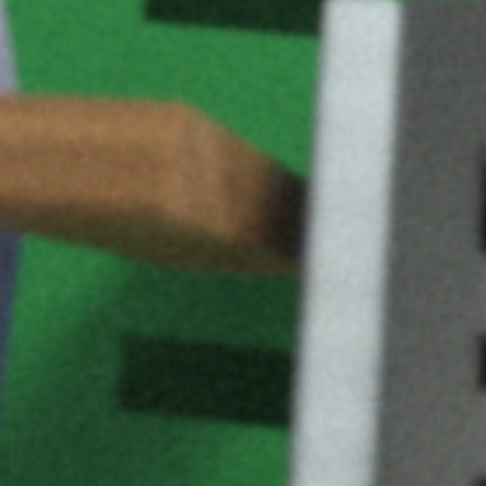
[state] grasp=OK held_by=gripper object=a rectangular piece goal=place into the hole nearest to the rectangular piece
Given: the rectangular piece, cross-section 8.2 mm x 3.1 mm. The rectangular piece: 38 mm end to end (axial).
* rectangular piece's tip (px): [265, 240]
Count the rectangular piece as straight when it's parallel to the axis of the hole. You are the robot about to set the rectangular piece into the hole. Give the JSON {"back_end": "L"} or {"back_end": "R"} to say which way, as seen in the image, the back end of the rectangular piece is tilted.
{"back_end": "L"}
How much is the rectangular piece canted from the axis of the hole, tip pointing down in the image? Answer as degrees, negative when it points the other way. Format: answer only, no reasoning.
0
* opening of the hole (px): [211, 382]
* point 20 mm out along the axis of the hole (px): [163, 385]
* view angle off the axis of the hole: 5°
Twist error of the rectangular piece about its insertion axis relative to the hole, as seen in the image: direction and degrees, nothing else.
counterclockwise 2°
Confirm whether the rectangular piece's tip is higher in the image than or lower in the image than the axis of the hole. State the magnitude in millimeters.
6 mm higher
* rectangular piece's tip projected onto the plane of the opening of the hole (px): [266, 242]
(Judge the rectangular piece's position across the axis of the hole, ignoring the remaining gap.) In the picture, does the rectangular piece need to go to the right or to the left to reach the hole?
It needs to go to the left.
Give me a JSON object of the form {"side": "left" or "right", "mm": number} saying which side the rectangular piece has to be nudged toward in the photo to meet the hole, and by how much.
{"side": "left", "mm": 3}
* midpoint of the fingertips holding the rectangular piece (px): [166, 84]
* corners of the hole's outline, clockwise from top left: [121, 331], [311, 353], [303, 433], [112, 410]
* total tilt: 6°
